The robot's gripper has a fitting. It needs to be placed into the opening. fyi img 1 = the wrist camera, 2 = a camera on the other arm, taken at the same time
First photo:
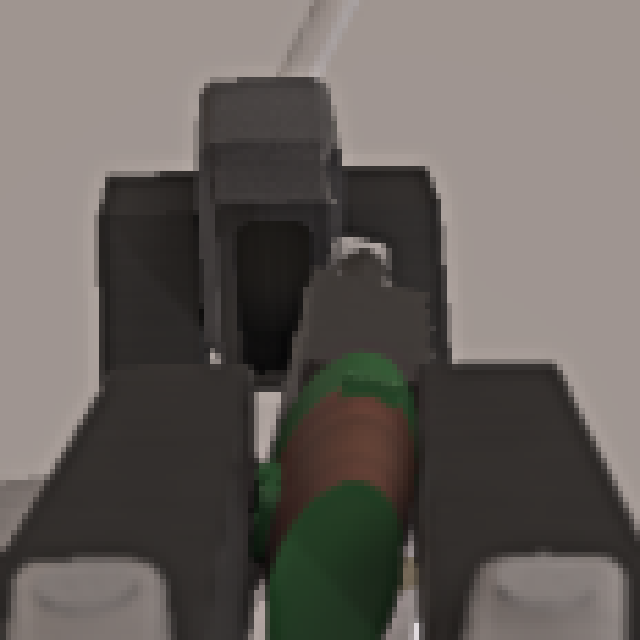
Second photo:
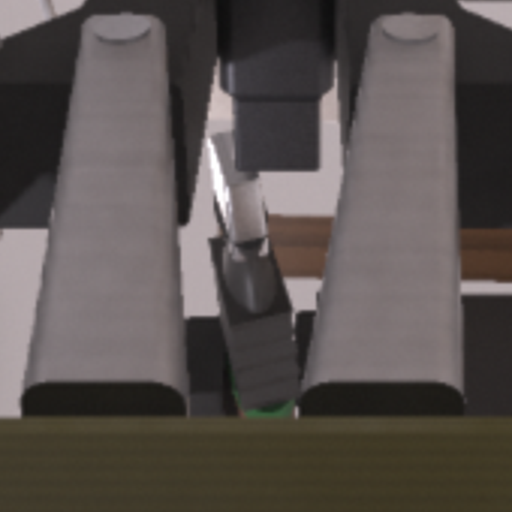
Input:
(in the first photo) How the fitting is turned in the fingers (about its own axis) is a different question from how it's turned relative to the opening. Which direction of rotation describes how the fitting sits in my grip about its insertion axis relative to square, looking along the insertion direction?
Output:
Clockwise

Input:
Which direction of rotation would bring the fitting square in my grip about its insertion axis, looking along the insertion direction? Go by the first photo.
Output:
Counterclockwise

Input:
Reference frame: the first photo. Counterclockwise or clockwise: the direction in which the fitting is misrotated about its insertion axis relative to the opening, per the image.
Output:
clockwise

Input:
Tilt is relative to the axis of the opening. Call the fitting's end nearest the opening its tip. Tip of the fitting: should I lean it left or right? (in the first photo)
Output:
Left.

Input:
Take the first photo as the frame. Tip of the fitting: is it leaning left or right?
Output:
Right.

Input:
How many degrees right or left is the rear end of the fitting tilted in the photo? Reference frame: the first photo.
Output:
3.9° left.

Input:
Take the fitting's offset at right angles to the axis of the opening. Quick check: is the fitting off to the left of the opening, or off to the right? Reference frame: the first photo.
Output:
It's off to the right.

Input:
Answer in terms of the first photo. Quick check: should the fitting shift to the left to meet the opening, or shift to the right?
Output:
It should shift to the left.

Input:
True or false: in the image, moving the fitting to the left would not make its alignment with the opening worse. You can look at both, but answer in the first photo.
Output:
True

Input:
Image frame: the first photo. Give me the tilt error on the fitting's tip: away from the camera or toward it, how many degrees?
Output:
Away from the camera, 3.6°

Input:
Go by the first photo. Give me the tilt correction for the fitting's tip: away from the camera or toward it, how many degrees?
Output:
Toward the camera, 3.6°

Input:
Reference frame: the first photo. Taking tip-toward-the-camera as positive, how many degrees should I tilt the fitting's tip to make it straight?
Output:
3.6 degrees
